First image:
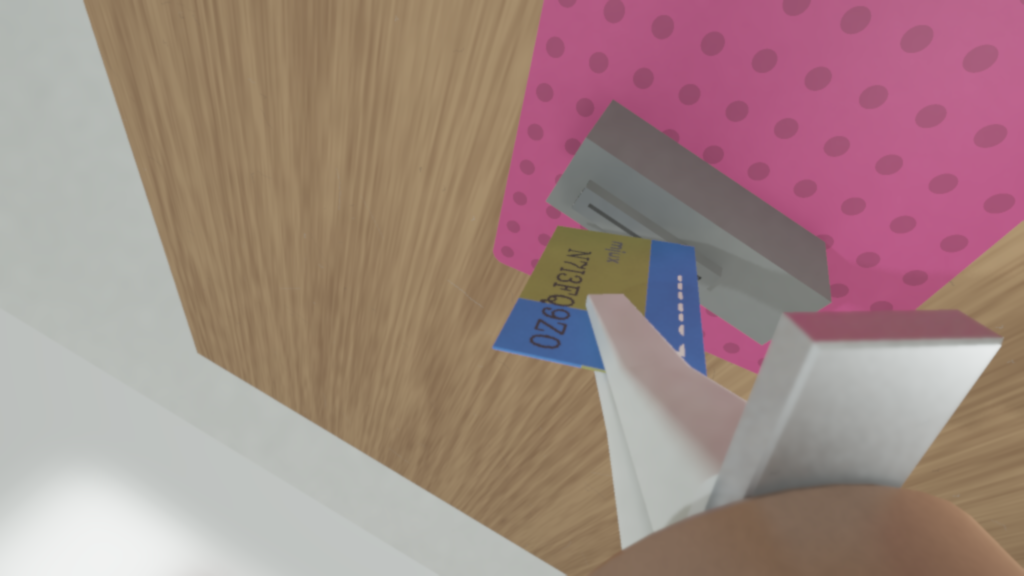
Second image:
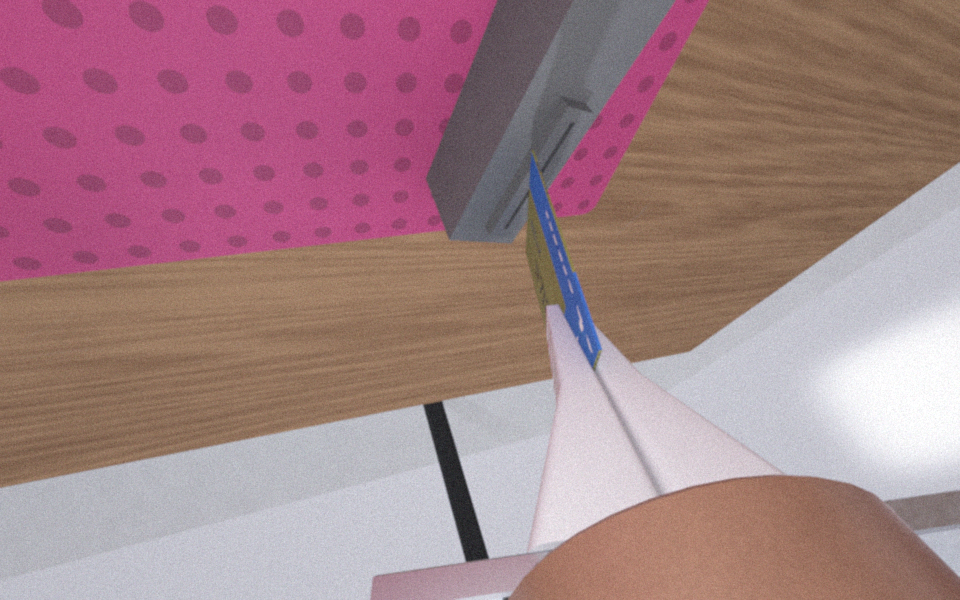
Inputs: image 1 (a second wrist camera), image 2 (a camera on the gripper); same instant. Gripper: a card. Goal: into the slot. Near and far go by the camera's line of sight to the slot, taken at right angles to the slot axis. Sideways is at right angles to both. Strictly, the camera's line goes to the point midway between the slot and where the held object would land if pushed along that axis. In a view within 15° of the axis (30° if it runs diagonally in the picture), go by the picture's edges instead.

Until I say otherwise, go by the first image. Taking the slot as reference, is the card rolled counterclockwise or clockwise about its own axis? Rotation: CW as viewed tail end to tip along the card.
Counterclockwise

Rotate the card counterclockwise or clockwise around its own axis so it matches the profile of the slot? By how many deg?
26.6 degrees clockwise

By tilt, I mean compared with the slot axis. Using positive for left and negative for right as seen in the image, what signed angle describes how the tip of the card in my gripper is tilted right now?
4.6°

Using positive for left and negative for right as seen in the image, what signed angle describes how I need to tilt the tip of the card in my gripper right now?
-4.6°

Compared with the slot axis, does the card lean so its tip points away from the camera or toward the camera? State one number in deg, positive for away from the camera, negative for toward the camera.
12.5

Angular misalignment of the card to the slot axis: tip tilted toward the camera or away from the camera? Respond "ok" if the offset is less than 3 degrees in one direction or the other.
Away

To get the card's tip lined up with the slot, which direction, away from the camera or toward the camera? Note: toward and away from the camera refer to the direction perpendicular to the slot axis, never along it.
Away

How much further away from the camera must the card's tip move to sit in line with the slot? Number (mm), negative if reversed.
3

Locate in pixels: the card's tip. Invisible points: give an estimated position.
[623, 236]

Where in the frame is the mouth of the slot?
[644, 242]

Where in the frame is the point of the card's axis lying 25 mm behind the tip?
[617, 263]

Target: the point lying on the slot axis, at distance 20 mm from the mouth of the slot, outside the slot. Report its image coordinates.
[634, 271]

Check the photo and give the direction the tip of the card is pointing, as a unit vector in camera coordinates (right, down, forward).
[0.28, -0.48, 0.83]

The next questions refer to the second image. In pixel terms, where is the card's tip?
[528, 206]

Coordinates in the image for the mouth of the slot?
[535, 181]

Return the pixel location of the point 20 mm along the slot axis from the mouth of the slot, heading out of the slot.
[555, 216]

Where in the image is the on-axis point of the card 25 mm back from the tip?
[541, 249]

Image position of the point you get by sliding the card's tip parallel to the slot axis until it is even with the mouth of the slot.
[524, 198]

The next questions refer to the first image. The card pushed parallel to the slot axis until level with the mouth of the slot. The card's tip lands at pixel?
[626, 229]
